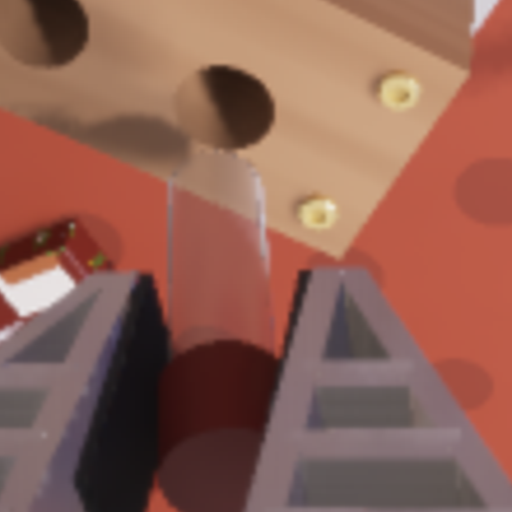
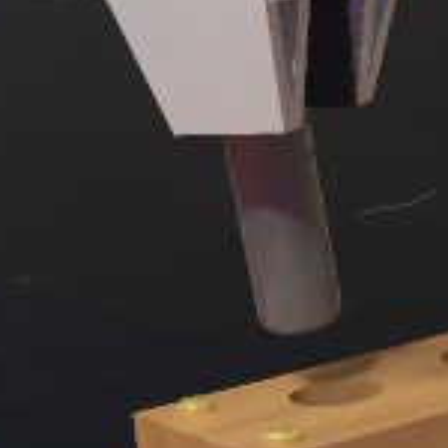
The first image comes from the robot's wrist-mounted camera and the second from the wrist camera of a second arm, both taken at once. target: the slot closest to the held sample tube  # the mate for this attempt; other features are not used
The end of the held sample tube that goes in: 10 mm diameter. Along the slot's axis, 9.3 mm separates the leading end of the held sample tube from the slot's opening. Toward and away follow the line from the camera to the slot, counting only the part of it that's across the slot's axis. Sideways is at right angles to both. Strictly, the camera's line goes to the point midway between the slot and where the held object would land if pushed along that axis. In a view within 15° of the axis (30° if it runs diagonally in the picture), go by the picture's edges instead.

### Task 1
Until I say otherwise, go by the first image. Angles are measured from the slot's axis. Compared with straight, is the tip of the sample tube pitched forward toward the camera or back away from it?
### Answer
The tip is pitched back away from the camera.

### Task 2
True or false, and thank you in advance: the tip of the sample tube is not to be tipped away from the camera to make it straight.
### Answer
True

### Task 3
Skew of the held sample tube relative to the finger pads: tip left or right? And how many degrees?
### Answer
12 deg left

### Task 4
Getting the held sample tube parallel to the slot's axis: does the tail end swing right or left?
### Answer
Left

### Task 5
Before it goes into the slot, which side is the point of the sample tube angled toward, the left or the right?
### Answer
It's angled toward the left.

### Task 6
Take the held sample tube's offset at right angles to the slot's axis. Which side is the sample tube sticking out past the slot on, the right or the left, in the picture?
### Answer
right

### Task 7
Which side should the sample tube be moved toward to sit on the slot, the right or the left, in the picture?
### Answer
left

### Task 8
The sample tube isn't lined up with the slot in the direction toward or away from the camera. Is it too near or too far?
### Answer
Too far
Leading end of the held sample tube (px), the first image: (214, 185)
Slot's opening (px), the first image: (224, 108)
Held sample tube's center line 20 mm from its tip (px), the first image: (219, 308)
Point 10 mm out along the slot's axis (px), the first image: (207, 162)
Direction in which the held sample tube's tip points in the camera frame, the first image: [-0.19, -0.70, 0.69]
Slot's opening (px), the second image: (335, 393)
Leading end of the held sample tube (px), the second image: (301, 317)
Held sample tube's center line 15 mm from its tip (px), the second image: (278, 200)
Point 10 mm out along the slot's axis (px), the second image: (327, 312)
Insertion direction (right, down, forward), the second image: [0.09, 0.95, 0.30]
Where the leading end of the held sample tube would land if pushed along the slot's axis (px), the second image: (309, 392)
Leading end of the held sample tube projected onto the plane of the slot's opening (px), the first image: (229, 134)
